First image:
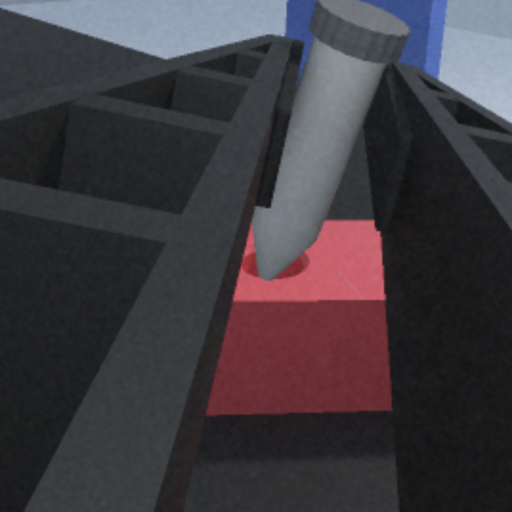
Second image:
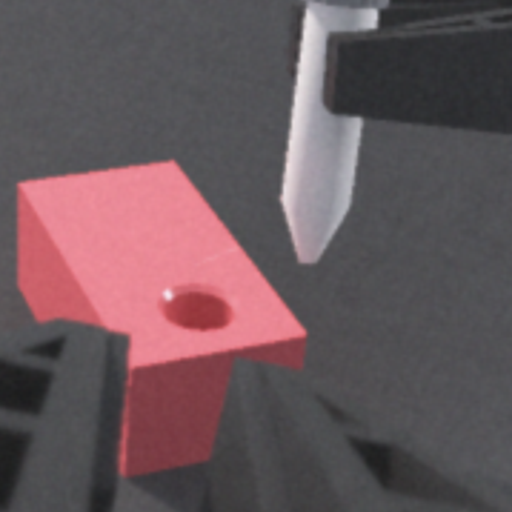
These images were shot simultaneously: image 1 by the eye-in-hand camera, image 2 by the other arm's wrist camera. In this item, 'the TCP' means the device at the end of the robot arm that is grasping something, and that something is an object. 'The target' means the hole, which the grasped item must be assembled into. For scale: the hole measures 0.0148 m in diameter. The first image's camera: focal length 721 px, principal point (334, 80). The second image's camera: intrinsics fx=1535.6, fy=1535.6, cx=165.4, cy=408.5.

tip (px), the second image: (307, 261)
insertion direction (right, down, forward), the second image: [-0.06, 0.79, 0.62]
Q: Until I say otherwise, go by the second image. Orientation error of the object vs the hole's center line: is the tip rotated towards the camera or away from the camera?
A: towards
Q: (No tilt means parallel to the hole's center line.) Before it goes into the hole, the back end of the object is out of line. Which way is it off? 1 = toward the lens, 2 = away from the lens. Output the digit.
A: 2
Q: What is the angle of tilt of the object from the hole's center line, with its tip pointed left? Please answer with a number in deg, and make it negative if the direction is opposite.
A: 1
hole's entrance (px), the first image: (272, 259)
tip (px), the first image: (266, 275)
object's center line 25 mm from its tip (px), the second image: (324, 142)
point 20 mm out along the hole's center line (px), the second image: (206, 224)
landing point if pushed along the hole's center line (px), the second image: (302, 297)
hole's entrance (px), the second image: (199, 306)
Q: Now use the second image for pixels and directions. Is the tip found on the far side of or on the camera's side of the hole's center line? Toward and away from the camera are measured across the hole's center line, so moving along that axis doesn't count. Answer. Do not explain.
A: far side
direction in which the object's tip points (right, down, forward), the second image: [-0.10, 0.92, 0.37]
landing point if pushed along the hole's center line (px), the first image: (263, 314)
